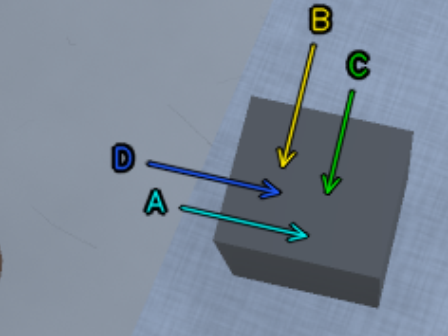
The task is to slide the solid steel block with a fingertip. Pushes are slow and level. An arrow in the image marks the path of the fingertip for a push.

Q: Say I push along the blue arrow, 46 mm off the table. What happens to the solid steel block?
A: It slides along with almost no turn.
